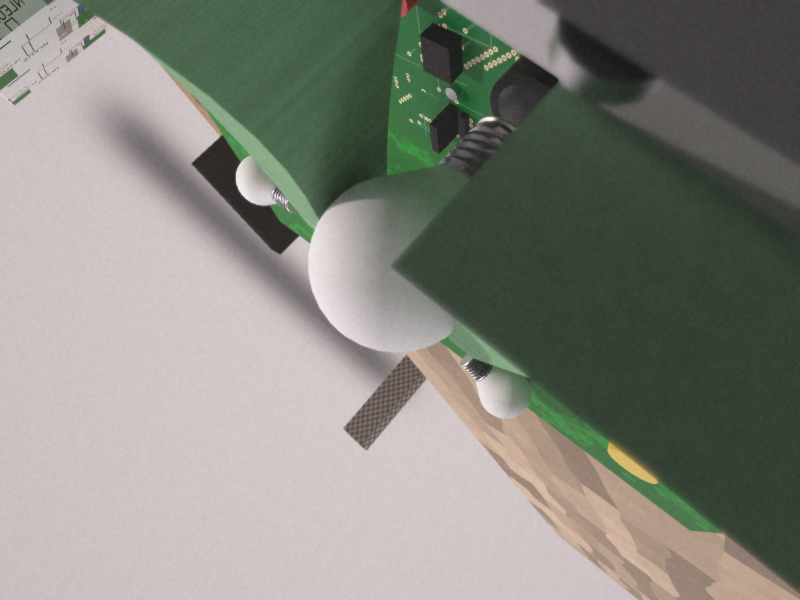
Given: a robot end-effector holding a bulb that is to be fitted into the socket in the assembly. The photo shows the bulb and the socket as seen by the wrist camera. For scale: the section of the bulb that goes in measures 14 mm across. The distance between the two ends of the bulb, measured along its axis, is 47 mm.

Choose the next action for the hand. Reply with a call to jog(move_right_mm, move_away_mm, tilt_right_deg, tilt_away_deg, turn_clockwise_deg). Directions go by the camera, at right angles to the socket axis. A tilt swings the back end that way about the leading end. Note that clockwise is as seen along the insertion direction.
jog(0.0, 0.0, 0, 0, 0)
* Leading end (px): (505,144)
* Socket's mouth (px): (529,118)
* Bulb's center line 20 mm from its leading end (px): (439,218)
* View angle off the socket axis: 53°
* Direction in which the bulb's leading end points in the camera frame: [0.65, -0.73, 0.20]
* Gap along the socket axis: 8 mm
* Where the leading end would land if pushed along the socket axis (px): (529,118)
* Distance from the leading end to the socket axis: 0 mm
